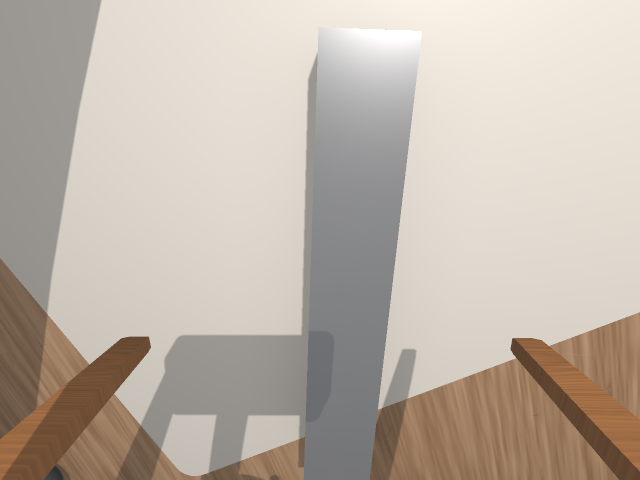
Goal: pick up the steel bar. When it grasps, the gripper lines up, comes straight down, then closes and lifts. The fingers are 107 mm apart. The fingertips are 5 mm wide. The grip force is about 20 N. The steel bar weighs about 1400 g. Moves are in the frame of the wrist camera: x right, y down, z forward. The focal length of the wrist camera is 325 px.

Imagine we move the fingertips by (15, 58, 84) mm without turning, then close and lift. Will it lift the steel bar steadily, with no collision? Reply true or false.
false

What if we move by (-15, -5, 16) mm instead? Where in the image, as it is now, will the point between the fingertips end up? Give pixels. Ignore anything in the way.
(284, 314)

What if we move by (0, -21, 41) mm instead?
(325, 261)
